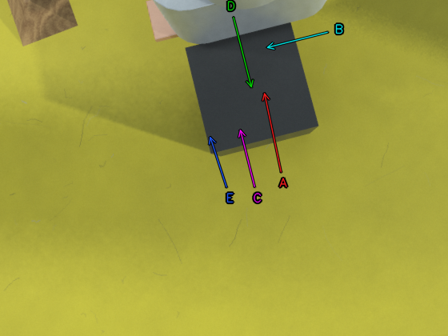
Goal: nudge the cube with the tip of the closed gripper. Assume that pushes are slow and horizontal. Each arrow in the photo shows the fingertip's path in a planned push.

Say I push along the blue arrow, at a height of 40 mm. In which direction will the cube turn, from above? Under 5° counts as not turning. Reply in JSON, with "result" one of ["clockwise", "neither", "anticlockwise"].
{"result": "clockwise"}
